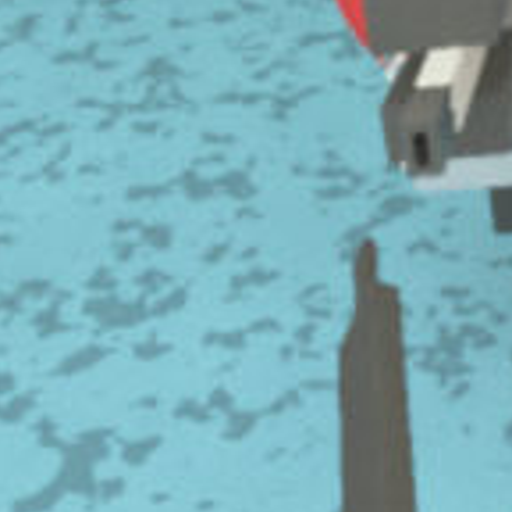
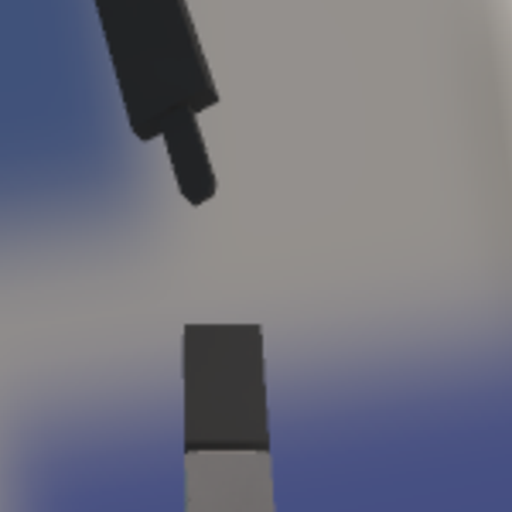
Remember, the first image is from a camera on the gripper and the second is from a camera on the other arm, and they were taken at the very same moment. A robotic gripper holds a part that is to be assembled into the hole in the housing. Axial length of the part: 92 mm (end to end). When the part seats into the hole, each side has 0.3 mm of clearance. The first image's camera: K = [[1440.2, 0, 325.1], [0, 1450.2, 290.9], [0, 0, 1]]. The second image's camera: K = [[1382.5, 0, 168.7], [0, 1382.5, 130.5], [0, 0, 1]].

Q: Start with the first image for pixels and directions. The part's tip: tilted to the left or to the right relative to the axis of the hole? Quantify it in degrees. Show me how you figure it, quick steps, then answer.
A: Tip at (364, 244)
30 mm back along its center line: (374, 442)
If it were straight, that would be at (304, 388)
The difference has a component of 85.5 px to the right
At about 10.96 px/mm, that's 85.5 / 10.96 = 7.8 mm
Its rear end leans asin(7.8 / 30) = 15° that way, so its tip points to the left
Answer: 15 degrees left

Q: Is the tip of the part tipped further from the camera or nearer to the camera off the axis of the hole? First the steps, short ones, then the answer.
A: Tip at (364, 244)
30 mm back along its center line: (374, 442)
If it were straight, that would be at (304, 388)
The difference has a component of 31.4 px further from the camera
At about 9.11 px/mm, that's 31.4 / 9.11 = 3.4 mm
Its rear end leans asin(3.4 / 30) = 7° that way, so its tip points nearer to the camera
Answer: Nearer

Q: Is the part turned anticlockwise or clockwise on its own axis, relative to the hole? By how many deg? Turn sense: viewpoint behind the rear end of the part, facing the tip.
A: 31 degrees clockwise
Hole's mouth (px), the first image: (421, 150)
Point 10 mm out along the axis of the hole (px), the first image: (408, 182)
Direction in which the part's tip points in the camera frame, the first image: [-0.01, -0.63, 0.78]
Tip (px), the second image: (202, 200)
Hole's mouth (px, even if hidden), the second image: (221, 341)
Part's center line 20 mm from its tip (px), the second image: (161, 69)
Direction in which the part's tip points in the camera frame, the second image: [0.23, 0.73, -0.64]
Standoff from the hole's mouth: 23.3 mm
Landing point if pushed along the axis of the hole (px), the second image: (207, 363)
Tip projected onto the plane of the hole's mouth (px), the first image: (398, 162)

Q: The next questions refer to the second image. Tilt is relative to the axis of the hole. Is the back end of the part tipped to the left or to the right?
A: left
